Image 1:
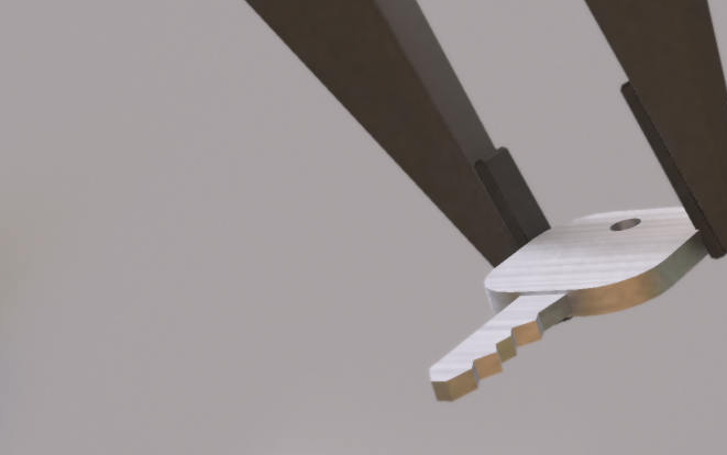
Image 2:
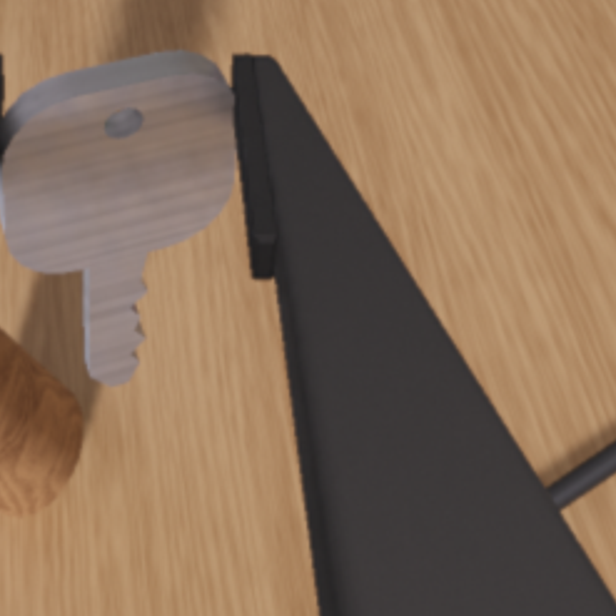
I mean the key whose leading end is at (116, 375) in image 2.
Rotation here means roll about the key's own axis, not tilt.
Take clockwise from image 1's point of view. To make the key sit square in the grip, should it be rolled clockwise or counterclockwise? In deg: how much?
Counterclockwise, 17.1 degrees
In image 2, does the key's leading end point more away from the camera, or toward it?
Away
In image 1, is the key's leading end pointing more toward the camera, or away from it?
Toward
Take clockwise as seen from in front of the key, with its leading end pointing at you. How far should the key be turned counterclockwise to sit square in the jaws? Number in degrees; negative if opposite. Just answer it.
+17.1
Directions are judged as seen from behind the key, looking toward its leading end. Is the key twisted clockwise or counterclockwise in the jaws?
Counterclockwise
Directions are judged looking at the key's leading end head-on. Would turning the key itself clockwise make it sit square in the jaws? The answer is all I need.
No
